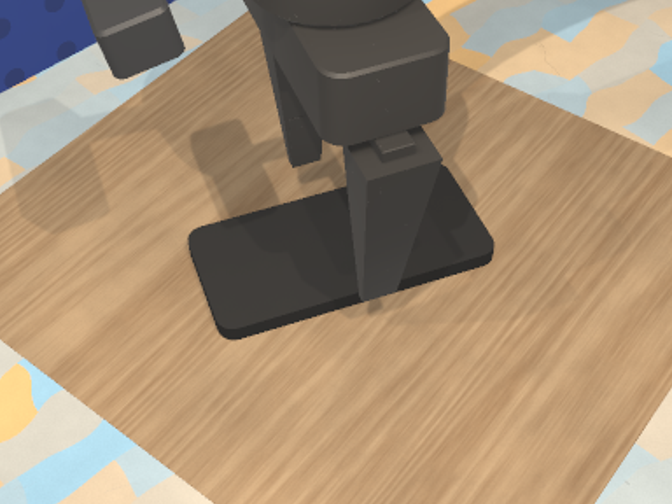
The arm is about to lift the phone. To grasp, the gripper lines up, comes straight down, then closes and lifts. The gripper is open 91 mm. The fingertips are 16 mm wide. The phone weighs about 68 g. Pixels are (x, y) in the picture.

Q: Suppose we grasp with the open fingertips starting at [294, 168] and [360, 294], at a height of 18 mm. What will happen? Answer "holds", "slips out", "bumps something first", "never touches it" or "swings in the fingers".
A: never touches it
